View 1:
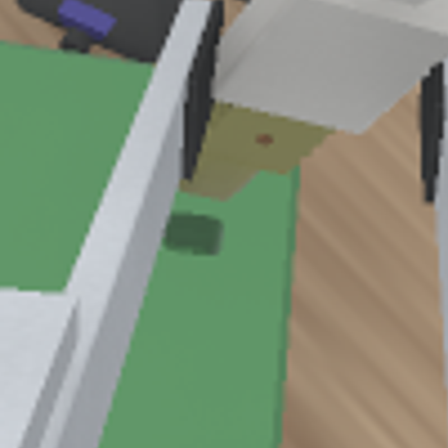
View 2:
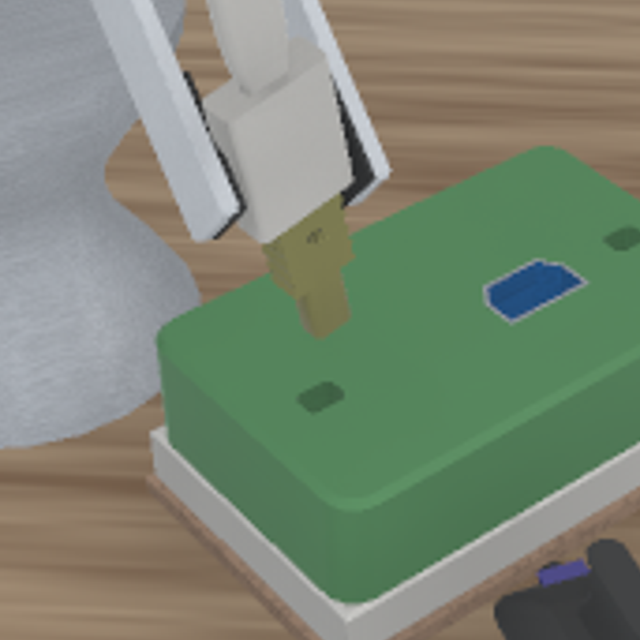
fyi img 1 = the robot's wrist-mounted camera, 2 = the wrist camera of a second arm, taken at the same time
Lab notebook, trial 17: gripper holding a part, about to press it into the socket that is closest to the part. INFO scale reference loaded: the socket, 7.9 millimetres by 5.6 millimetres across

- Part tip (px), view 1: [205, 177]
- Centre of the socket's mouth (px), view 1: [193, 234]
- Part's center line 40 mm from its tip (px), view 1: [345, 30]
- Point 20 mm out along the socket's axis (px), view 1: [216, 174]
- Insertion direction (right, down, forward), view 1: [-0.21, 0.54, 0.82]
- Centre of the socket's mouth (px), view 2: [320, 397]
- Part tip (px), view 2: [327, 321]
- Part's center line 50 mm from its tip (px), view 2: [263, 74]
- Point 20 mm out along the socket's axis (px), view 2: [318, 303]
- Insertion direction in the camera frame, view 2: [-0.02, 0.65, 0.76]
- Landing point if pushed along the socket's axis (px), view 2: [328, 397]
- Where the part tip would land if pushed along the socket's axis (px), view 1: [187, 226]
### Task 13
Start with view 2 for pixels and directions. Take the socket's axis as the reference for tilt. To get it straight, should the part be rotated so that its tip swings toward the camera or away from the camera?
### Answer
Toward the camera
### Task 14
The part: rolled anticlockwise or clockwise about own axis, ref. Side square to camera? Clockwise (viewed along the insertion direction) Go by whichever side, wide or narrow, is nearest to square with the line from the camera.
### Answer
Anticlockwise
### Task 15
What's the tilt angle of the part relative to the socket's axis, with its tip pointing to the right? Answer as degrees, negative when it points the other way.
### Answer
9
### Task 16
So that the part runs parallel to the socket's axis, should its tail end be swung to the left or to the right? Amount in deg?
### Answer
Right, 9°
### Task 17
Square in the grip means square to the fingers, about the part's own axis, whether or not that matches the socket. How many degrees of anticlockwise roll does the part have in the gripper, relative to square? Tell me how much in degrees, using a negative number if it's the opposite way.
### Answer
3
